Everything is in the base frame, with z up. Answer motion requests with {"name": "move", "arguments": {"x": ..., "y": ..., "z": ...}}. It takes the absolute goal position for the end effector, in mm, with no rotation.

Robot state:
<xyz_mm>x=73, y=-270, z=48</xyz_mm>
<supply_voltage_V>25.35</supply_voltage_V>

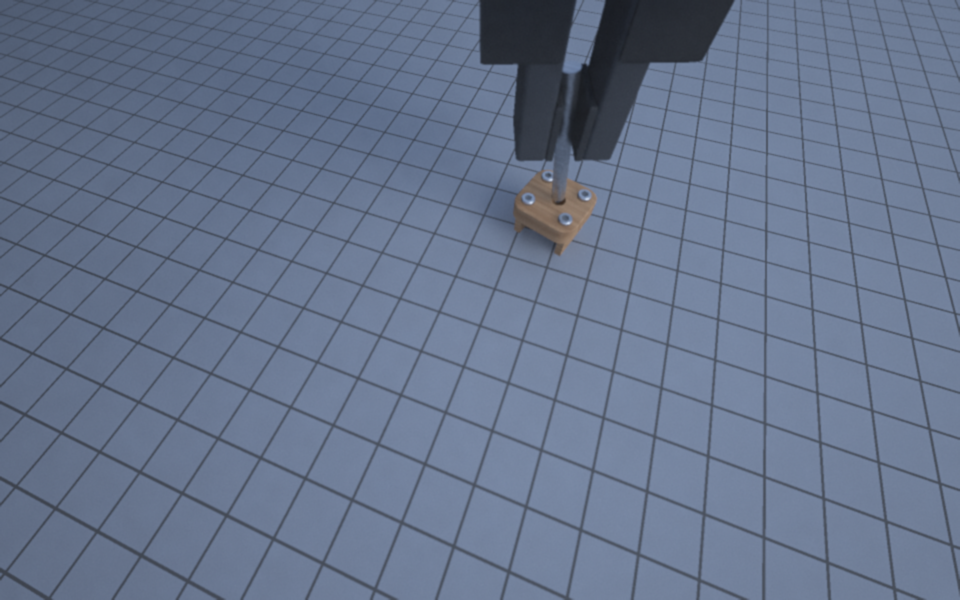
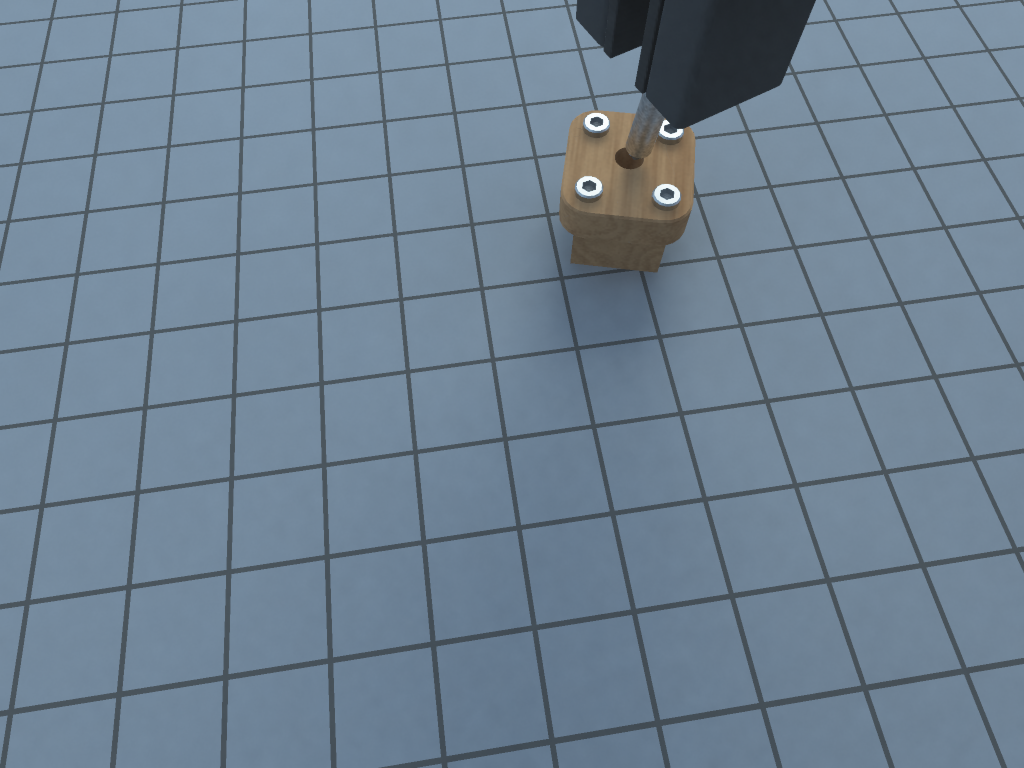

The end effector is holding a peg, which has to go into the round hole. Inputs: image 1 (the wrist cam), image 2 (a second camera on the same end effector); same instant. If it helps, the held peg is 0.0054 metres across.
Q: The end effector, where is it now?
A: x=73, y=-270, z=48

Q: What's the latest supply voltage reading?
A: 25.35 V

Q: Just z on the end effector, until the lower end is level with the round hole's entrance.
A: {"name": "move", "arguments": {"x": 73, "y": -270, "z": 48}}
